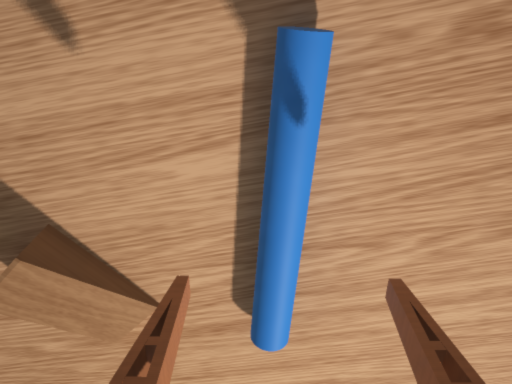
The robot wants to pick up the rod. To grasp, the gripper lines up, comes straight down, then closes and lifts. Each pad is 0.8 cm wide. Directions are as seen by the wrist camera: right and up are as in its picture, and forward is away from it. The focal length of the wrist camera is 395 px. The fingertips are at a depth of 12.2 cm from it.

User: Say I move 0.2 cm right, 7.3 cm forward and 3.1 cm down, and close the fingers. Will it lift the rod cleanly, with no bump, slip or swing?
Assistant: Yes
